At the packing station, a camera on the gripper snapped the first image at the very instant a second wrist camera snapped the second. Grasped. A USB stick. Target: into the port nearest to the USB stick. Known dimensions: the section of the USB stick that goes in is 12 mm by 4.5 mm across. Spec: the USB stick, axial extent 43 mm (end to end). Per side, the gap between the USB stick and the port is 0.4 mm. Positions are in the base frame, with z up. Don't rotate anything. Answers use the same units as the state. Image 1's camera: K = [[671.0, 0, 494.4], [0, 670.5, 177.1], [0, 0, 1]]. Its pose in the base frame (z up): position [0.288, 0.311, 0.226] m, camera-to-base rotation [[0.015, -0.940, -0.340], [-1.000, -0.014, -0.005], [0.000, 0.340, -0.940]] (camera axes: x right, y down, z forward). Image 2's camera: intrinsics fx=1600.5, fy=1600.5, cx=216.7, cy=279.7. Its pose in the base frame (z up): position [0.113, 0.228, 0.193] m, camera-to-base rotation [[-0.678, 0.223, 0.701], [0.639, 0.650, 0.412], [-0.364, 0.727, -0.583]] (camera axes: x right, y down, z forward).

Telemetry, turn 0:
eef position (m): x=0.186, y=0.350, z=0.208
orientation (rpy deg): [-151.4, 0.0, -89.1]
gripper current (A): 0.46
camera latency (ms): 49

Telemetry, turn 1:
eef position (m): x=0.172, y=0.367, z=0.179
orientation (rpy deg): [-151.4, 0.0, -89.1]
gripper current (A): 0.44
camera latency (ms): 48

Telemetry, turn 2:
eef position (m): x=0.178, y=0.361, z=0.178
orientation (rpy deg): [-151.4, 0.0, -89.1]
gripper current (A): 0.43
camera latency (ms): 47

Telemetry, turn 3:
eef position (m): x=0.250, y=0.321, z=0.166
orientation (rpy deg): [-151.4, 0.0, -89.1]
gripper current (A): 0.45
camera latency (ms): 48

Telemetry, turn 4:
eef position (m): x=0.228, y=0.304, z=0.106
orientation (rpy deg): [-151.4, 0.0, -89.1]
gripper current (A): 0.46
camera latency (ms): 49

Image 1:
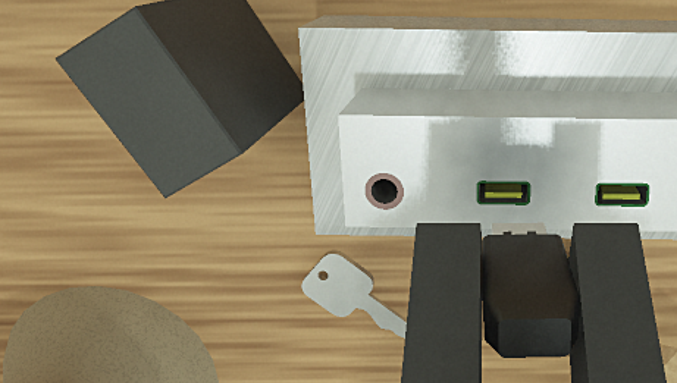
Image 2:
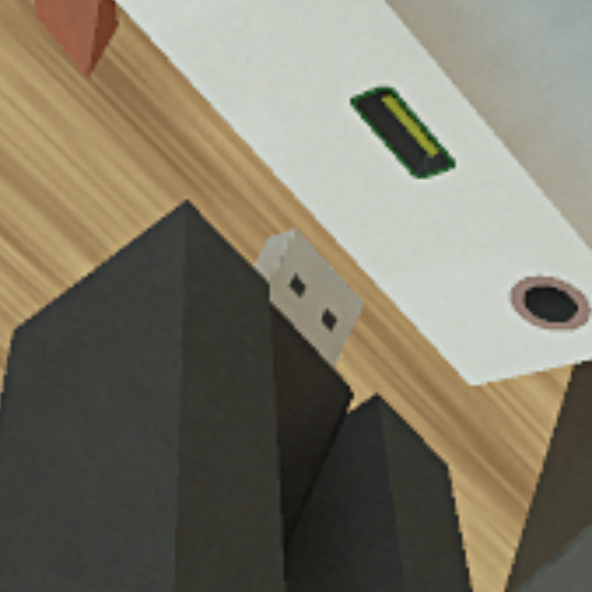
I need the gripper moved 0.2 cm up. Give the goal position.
x=0.228, y=0.304, z=0.108

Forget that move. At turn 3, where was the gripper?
x=0.250, y=0.321, z=0.166

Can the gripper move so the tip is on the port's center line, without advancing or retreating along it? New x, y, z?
x=0.228, y=0.307, z=0.106
